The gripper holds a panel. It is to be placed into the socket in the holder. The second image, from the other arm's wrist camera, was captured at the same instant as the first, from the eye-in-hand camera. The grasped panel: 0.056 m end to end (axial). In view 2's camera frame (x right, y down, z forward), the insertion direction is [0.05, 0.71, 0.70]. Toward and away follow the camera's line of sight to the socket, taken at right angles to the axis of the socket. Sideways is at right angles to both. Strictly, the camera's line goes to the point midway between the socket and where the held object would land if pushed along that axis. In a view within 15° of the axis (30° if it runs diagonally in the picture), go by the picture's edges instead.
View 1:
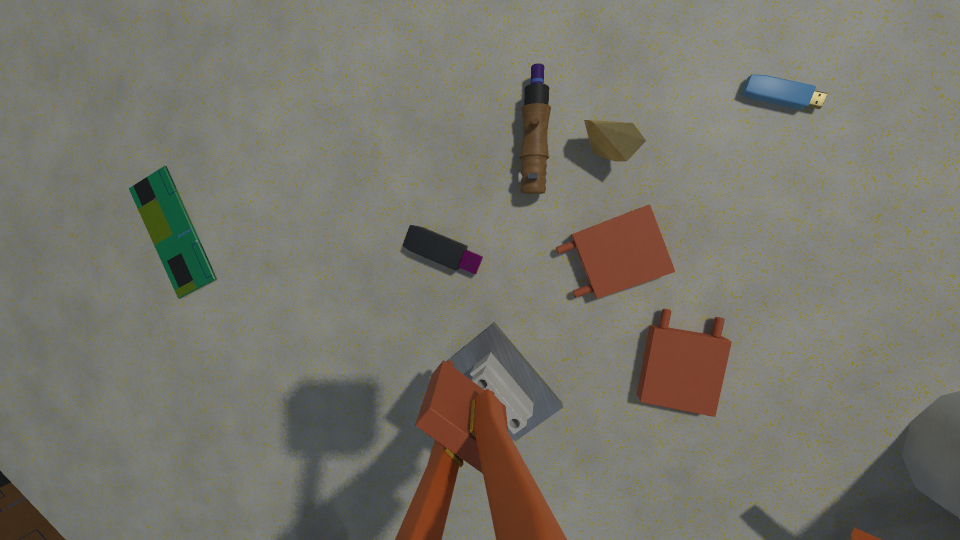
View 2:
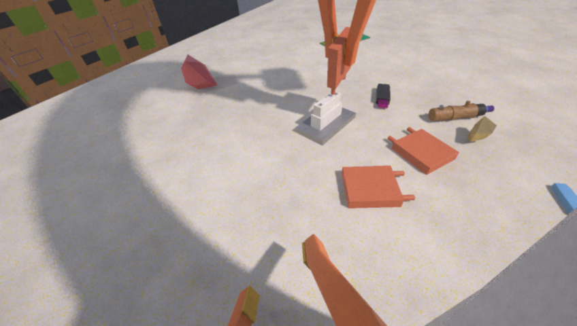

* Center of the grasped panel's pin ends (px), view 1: (470, 379)
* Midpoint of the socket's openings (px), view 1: (498, 404)
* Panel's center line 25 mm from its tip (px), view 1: (467, 403)
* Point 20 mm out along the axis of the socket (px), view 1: (492, 422)
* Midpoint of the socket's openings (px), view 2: (327, 98)
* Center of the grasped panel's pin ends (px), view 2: (338, 86)
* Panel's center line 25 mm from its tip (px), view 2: (339, 66)
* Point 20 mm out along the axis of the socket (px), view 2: (328, 81)
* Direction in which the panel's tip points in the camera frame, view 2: [0.09, 0.58, 0.81]
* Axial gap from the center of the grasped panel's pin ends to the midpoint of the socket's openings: 6 mm
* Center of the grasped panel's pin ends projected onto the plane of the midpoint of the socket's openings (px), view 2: (337, 90)
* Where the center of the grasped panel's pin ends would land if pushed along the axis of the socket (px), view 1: (472, 375)
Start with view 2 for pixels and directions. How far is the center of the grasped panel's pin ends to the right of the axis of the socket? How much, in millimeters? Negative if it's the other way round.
11
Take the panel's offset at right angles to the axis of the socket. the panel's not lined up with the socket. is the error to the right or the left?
to the right
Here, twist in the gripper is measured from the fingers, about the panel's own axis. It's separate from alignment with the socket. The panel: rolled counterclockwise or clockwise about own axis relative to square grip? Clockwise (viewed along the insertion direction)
Counterclockwise
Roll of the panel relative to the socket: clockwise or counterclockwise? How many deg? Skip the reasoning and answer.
11 degrees counterclockwise
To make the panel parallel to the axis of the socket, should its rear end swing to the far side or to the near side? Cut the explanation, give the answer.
Far side
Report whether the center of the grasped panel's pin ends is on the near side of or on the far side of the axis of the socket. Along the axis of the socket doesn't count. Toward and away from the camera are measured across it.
Far side
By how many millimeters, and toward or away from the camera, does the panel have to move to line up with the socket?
19 mm toward the camera.
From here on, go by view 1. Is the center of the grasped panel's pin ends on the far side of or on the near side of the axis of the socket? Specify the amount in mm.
9 mm to the near side
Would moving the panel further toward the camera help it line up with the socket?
No
